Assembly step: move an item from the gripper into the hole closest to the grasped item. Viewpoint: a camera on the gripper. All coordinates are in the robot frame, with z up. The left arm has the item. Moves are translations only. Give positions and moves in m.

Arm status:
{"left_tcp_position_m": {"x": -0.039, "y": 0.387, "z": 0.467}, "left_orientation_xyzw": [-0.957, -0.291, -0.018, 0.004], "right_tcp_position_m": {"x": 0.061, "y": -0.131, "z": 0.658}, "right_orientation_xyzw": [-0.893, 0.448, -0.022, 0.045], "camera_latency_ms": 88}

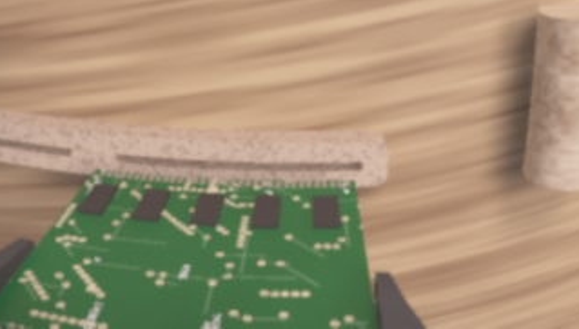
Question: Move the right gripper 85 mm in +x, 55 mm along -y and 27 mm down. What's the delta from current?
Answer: {"x": 0.085, "y": -0.055, "z": -0.027}
